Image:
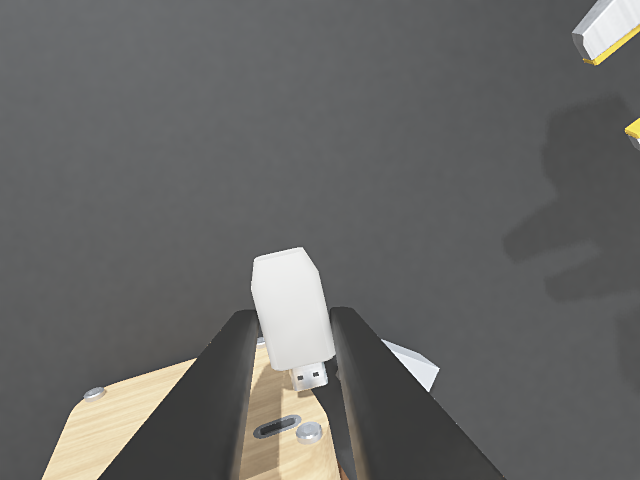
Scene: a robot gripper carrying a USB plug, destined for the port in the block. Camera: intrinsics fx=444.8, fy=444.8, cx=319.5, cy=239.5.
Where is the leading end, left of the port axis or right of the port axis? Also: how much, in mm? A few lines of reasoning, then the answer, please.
Leading end at (311, 386), port at (277, 426)
Gap along the axis ≈ 4.0 mm
Pushed straight in, it lands at (314, 401)
Its miss has a component of 41.2 px right
Scale that way ≈ 4.44 px/mm
Offset = 41.2 / 4.44 = 9.3 mm
So: Right, 9.3 mm
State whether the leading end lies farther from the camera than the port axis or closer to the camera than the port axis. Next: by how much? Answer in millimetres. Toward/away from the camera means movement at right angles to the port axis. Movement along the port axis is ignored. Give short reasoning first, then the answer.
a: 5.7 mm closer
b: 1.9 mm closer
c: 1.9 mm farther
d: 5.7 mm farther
Leading end at (311, 386), port at (277, 426)
Gap along the axis ≈ 4.0 mm
Pushed straight in, it lands at (314, 401)
Its miss has a component of 14.1 px farther from the camera
Scale that way ≈ 2.47 px/mm
Offset = 14.1 / 2.47 = 5.7 mm
So: d
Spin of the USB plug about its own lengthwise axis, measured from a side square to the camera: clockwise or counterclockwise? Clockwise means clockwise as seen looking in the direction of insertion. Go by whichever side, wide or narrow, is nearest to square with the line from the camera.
Clockwise
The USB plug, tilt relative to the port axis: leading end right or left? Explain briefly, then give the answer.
Leading end at (311, 386)
30 mm back along its center line: (281, 264)
If it were straight, that would be at (285, 264)
The difference has a component of 3.8 px left
At about 4.56 px/mm, that's 3.8 / 4.56 = 0.8 mm
Its rear end leans asin(0.8 / 30) = 2° that way, so its leading end points right
So: Right
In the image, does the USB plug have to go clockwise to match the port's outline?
No.
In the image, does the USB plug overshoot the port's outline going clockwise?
Yes.
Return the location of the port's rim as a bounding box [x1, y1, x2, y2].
[258, 417, 296, 435]
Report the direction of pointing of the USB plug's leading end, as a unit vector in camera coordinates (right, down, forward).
[0.22, 0.96, 0.19]
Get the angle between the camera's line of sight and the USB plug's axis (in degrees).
62°
